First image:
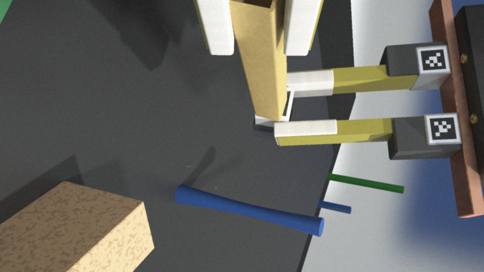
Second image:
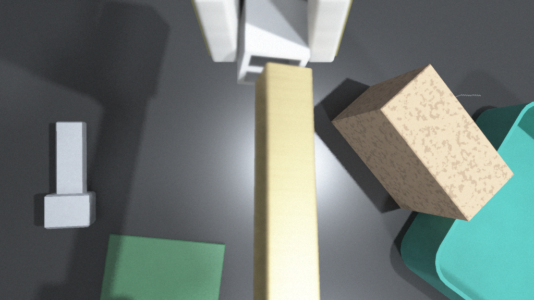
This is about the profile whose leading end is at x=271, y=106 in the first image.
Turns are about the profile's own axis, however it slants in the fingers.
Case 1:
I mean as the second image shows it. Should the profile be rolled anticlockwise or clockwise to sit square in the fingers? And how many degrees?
Anticlockwise, 15.2°
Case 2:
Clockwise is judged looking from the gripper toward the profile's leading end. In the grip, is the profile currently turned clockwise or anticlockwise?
Clockwise
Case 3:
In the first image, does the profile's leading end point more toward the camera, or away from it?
Away
